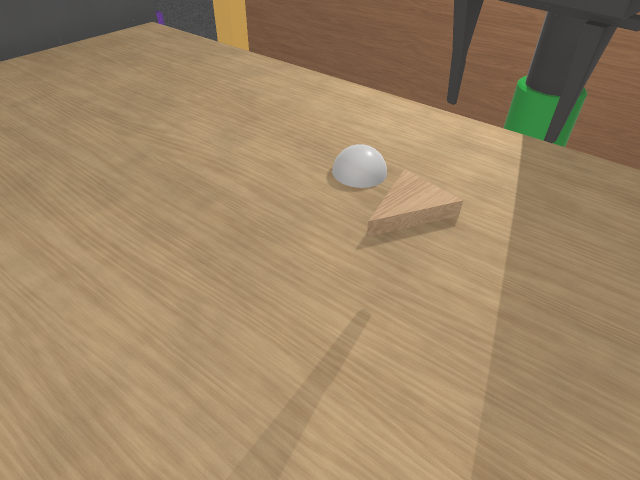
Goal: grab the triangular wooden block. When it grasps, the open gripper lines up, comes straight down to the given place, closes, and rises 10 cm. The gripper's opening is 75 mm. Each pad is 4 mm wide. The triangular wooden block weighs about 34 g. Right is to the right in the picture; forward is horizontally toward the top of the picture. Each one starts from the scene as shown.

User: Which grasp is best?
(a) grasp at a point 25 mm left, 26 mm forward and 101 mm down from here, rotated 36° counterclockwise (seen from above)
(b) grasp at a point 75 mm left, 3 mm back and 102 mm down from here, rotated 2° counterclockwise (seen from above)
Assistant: (b)

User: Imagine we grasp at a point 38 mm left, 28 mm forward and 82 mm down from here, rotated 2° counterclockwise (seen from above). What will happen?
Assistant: The fingers miss it, and close on air.

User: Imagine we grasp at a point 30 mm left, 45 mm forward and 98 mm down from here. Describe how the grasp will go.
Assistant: It's held firmly, and lifts cleanly.

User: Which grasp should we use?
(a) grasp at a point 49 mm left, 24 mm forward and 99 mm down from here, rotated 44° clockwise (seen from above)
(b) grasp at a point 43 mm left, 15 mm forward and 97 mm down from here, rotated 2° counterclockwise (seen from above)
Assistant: (b)

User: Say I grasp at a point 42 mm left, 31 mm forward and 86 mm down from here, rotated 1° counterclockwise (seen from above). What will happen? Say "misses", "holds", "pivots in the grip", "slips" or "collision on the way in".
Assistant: misses
